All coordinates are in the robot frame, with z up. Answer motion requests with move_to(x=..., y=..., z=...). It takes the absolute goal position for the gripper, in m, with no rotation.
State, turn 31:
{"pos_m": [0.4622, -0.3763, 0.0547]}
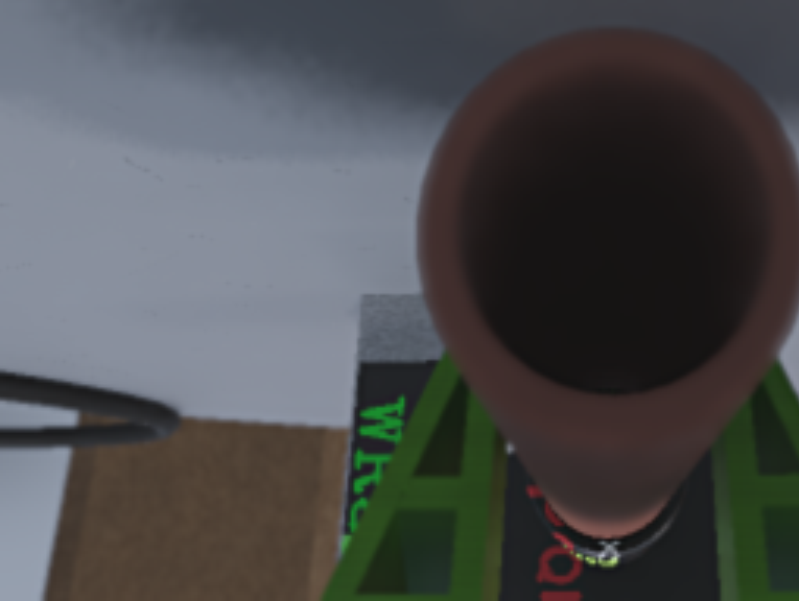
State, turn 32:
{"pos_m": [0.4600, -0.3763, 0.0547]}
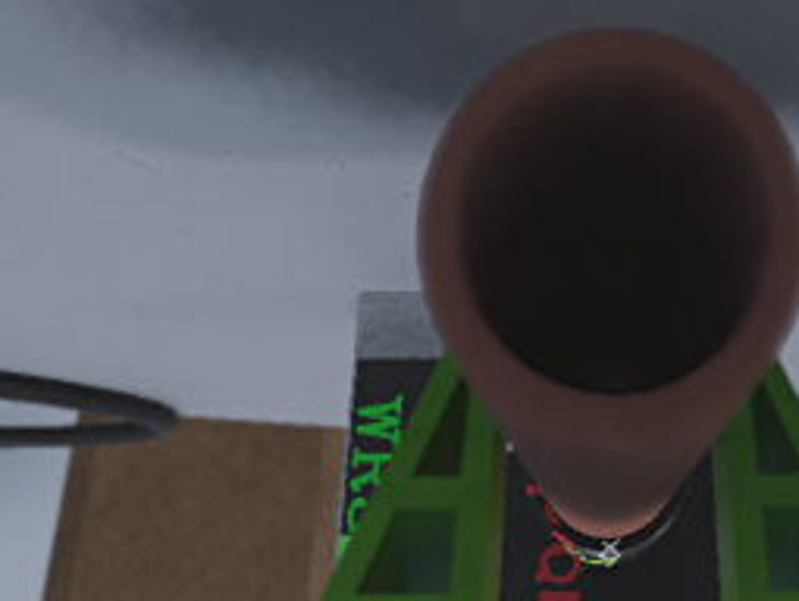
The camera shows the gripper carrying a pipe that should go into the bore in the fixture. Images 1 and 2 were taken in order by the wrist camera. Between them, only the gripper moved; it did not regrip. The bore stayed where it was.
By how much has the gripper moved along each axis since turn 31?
[-0.0022, 0.0000, 0.0000]
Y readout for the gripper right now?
-0.3763 m
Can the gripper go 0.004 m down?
move_to(x=0.4600, y=-0.3763, z=0.0507)
